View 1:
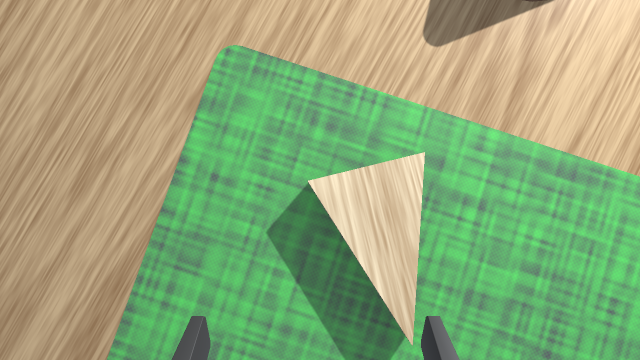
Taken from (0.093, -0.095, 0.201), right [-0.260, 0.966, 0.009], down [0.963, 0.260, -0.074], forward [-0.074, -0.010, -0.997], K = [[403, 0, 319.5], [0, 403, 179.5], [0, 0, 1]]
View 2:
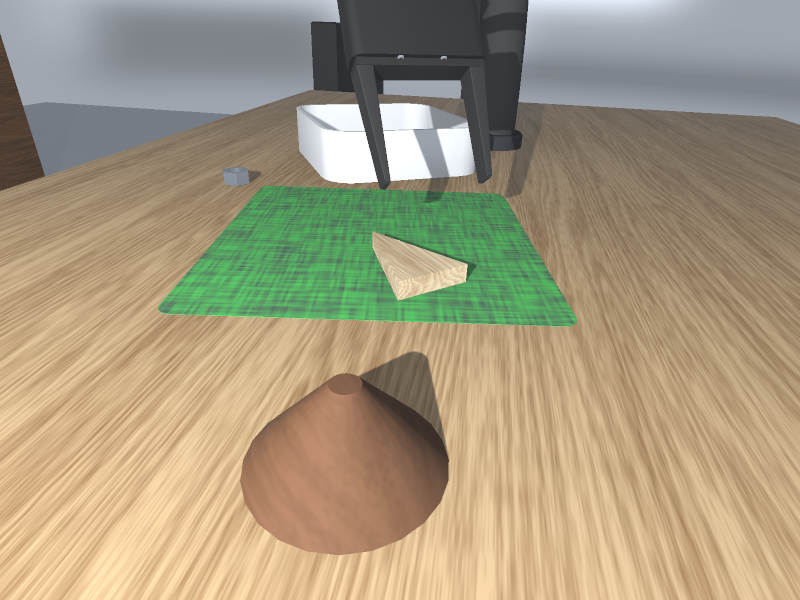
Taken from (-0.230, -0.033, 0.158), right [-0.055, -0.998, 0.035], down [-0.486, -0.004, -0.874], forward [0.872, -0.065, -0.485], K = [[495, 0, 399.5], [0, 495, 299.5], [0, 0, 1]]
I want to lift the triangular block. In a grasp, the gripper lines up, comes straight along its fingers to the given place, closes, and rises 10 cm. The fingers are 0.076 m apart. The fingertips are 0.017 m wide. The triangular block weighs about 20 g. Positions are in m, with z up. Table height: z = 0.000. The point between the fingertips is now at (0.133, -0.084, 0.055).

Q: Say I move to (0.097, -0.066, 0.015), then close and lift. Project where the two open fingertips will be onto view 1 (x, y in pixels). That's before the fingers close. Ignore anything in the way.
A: (291, 234) and (456, 234)

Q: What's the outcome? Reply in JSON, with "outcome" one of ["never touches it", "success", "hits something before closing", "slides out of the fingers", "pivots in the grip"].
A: {"outcome": "slides out of the fingers"}
